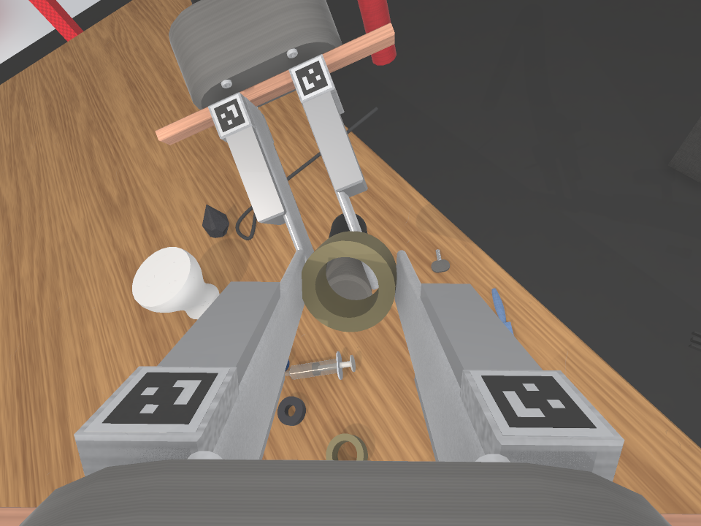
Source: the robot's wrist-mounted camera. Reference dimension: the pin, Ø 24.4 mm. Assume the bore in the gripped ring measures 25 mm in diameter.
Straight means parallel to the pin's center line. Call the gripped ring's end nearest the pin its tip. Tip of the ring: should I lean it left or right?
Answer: Left.
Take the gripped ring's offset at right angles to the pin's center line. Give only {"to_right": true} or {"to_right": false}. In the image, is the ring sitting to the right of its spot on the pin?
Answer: {"to_right": true}
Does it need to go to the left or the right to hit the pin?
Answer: left
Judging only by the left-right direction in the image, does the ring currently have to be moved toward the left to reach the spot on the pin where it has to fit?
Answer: Yes
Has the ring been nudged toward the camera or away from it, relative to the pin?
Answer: Toward it
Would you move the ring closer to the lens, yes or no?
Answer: No
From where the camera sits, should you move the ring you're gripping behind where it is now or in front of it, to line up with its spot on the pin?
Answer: Behind
